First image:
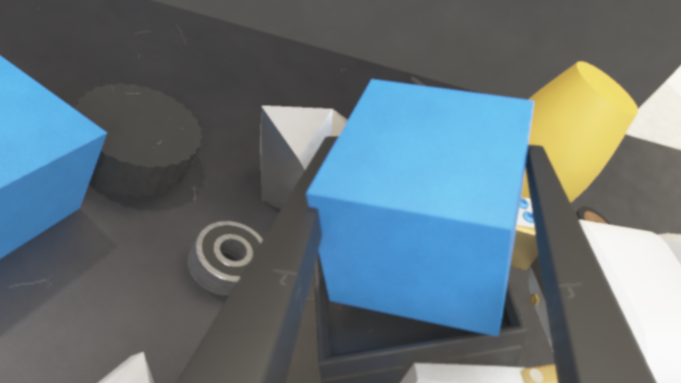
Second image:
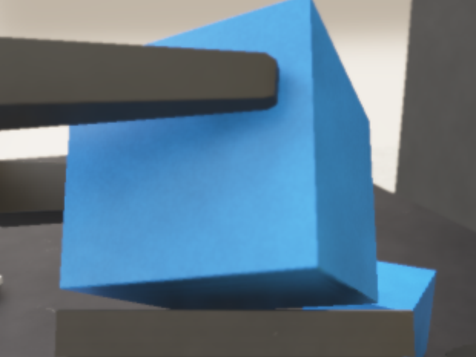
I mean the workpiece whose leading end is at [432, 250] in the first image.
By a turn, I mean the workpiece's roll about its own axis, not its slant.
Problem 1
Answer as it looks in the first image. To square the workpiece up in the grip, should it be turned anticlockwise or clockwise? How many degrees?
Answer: Anticlockwise, 12°
